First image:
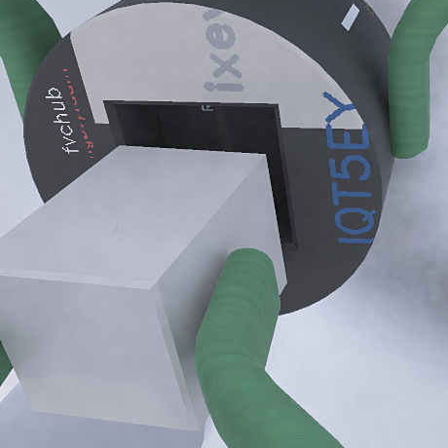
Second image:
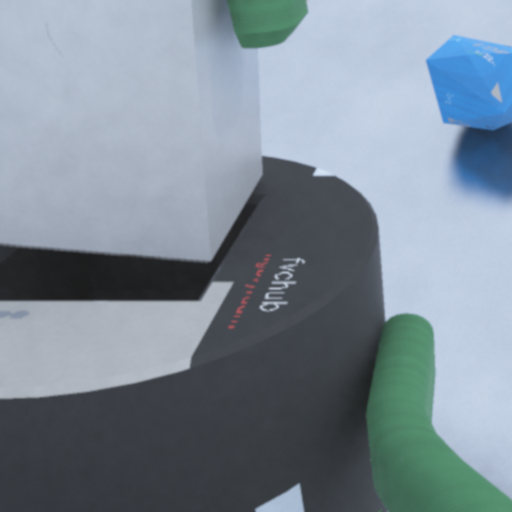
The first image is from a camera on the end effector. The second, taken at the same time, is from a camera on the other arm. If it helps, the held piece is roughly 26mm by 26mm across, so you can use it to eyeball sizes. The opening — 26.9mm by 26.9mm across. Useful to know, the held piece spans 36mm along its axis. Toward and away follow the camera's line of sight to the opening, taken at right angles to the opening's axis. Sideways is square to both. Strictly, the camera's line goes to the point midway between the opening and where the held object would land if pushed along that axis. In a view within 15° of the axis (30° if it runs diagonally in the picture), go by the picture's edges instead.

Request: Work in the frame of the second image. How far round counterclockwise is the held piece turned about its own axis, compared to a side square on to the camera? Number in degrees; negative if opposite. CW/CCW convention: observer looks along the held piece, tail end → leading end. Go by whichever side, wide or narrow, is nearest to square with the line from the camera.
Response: -22.8
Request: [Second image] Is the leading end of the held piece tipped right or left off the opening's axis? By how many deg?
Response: 5.2 degrees left
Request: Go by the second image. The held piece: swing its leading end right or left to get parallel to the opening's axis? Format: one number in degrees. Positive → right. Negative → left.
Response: 5.2
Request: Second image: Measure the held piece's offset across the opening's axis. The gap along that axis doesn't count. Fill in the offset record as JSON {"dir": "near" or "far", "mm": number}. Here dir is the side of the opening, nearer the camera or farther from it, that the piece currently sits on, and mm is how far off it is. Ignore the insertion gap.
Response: {"dir": "far", "mm": 5.3}
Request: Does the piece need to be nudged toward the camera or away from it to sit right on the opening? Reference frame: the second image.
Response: Toward it
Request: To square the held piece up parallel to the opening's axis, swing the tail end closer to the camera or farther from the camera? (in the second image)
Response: farther
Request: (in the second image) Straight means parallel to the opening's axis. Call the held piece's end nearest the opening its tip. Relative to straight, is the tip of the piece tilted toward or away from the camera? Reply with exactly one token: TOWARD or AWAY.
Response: AWAY
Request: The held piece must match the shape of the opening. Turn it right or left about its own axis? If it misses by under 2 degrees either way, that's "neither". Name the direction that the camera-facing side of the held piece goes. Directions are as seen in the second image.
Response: neither
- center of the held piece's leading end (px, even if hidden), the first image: [208, 214]
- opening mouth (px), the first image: [206, 180]
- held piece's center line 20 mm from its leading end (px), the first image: [150, 281]
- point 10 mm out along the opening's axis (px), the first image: [185, 210]
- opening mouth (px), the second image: [122, 240]
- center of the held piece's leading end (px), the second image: [139, 208]
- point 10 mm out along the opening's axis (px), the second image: [103, 166]
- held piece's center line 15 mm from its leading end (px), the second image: [125, 97]
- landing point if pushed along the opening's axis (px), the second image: [142, 220]
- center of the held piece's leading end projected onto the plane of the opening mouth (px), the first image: [211, 209]
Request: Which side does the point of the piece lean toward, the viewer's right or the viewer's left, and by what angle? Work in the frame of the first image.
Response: The viewer's right, 5.3°
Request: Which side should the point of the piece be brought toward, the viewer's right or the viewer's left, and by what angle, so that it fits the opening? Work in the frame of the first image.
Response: The viewer's left, 5.3°
